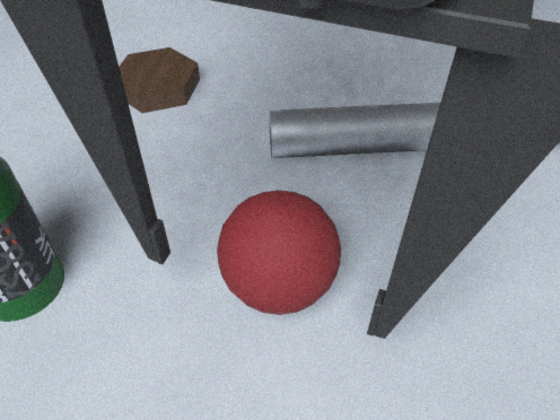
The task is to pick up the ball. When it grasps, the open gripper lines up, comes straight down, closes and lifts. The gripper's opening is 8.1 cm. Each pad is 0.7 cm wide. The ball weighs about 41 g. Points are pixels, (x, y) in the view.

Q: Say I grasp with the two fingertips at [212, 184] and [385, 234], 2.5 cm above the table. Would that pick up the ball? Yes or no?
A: No
